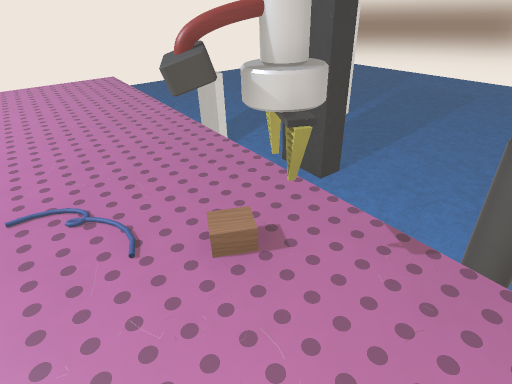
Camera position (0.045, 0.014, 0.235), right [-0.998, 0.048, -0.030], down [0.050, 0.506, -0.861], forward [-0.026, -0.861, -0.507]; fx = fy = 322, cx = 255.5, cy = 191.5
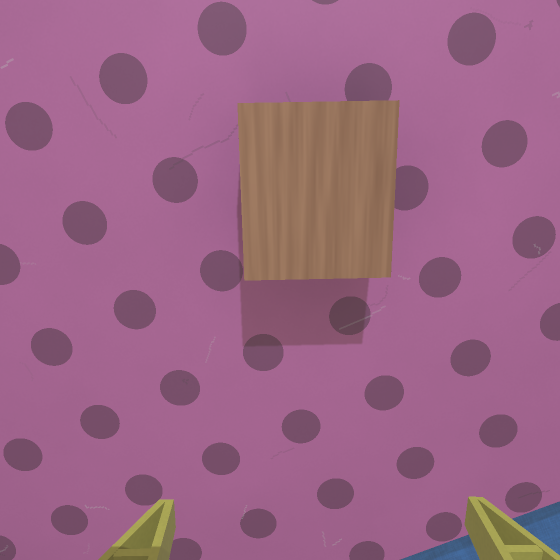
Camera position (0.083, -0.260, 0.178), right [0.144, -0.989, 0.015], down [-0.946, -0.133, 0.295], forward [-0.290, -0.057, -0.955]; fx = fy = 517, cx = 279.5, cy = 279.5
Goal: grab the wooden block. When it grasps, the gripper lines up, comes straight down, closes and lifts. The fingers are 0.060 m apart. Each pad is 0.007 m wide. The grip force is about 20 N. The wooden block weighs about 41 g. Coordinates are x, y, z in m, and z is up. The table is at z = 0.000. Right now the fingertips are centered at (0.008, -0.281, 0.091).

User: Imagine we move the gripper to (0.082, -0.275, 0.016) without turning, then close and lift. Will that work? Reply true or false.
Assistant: true

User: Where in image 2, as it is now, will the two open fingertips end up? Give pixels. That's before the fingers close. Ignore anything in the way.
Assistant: (220, 130) and (418, 130)

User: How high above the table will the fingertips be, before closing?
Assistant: 0.016 m
